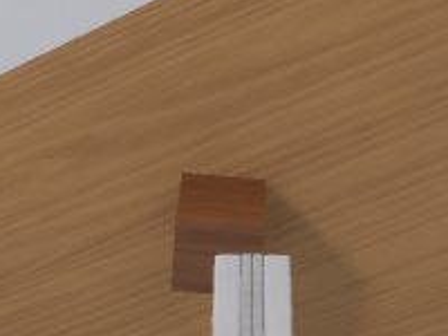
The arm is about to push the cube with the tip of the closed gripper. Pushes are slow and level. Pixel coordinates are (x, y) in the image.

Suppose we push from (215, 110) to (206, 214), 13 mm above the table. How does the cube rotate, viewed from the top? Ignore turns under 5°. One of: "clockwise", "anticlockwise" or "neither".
anticlockwise

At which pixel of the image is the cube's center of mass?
(218, 234)

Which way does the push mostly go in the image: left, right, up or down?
down
